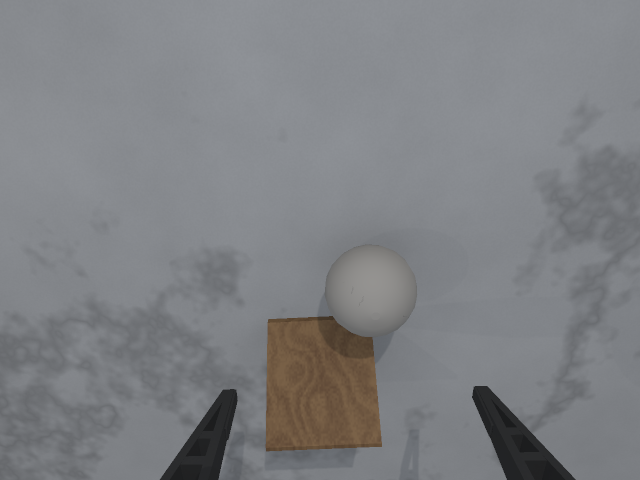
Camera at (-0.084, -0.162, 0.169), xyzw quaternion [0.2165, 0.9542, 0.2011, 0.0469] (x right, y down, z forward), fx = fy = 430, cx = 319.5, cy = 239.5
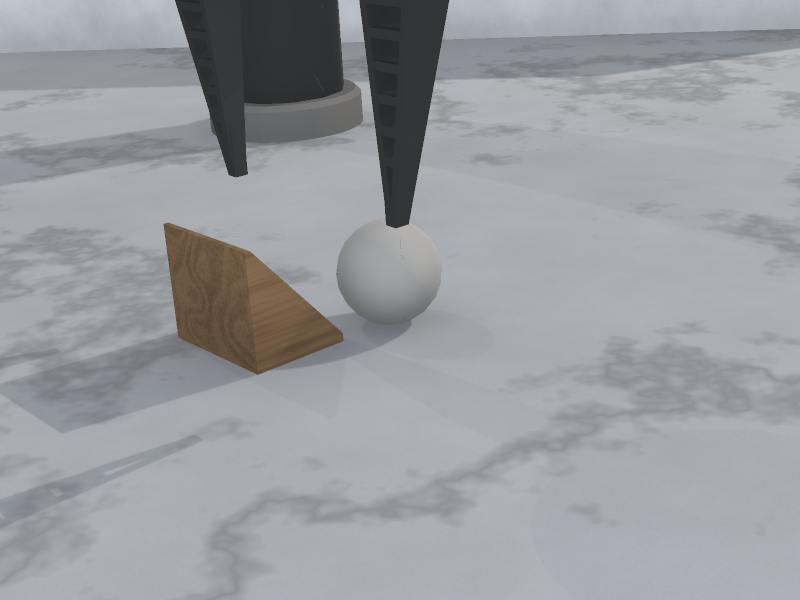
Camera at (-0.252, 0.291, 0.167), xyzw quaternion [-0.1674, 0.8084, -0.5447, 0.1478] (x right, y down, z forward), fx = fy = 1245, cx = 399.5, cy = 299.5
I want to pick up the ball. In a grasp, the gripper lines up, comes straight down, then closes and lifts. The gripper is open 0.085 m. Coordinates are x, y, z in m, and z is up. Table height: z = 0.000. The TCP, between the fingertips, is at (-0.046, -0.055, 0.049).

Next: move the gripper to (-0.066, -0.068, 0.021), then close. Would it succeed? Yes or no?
Yes

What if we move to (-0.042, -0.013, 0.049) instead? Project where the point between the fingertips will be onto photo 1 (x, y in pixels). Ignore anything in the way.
(389, 469)

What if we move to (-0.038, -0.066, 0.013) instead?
(322, 319)
